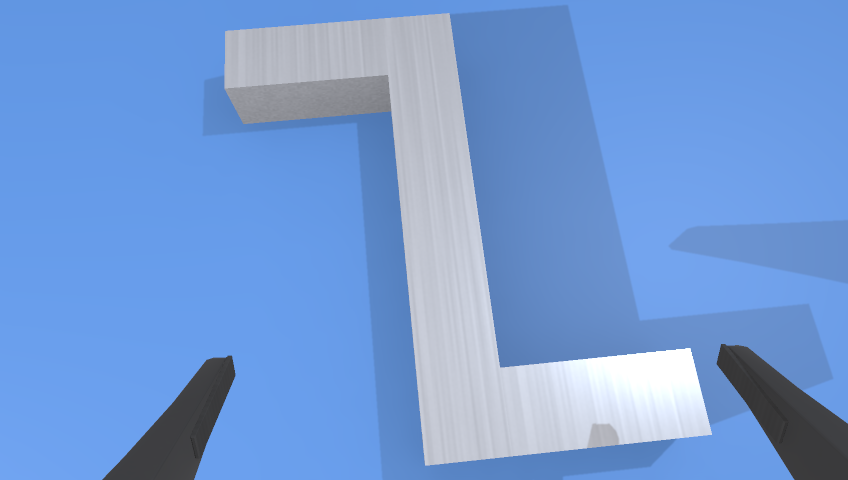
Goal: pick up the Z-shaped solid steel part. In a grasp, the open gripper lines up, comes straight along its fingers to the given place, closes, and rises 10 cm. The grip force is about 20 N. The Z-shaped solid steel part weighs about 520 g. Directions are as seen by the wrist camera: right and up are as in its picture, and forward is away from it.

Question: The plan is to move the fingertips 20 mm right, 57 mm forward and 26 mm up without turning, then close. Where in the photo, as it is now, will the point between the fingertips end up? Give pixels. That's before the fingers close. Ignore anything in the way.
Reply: [533, 221]

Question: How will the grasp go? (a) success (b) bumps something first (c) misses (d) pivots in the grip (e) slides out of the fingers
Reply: a
